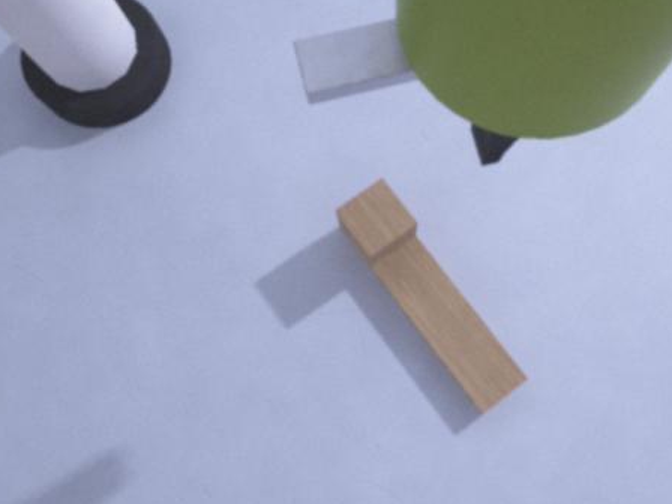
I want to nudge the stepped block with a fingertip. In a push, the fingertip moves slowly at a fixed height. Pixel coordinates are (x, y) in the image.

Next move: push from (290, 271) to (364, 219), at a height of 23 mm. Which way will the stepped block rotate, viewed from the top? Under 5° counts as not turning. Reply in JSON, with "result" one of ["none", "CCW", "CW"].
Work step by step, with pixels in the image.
In the image, it goes mostly right.
The center of mass is at (412, 275). Projected to the push's height, it's at (413, 271).
The push's line passes above the center of mass.
Pushing right, above the center of mass, turns it clockwise.
Answer: {"result": "CW"}
